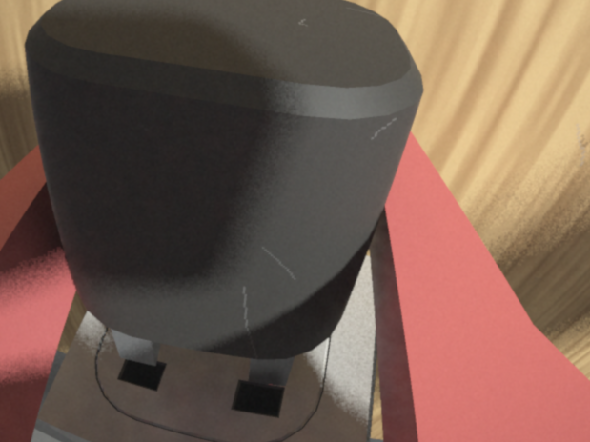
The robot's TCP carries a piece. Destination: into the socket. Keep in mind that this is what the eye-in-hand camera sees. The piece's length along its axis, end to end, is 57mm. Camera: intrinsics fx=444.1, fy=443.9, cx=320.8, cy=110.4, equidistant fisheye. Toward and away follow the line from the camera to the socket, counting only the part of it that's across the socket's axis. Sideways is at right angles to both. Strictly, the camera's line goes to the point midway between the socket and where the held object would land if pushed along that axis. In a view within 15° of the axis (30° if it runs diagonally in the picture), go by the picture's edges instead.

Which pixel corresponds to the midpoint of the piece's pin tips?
(211, 321)
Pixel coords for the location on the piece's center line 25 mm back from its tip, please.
(213, 229)
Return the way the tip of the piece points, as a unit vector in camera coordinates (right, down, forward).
[-0.18, 0.86, 0.48]
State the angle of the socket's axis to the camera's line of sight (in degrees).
28
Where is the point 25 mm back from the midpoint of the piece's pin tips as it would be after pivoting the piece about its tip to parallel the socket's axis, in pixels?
(179, 236)
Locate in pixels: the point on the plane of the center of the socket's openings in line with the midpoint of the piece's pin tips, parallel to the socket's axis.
(215, 330)
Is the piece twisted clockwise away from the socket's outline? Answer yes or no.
No
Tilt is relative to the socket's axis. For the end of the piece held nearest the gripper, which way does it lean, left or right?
right
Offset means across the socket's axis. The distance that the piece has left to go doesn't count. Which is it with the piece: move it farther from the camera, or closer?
Move it closer to the camera, 2.0 mm.
